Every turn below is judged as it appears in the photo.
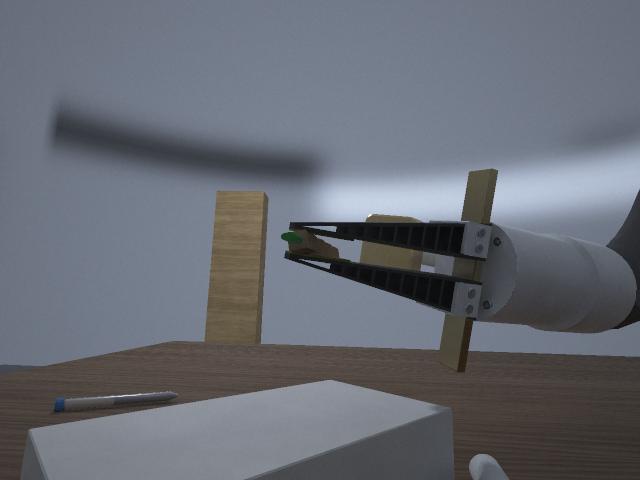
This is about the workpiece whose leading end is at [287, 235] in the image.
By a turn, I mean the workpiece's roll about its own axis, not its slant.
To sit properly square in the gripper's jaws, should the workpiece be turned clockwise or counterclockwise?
Clockwise
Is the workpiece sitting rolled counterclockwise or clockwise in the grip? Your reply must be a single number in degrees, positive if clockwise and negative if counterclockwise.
-19
